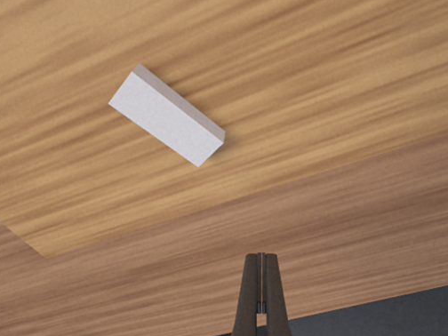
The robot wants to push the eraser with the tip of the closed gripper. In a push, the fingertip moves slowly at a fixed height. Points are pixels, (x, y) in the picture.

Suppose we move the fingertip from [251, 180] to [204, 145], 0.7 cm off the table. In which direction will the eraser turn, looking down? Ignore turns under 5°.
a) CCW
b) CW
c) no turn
c
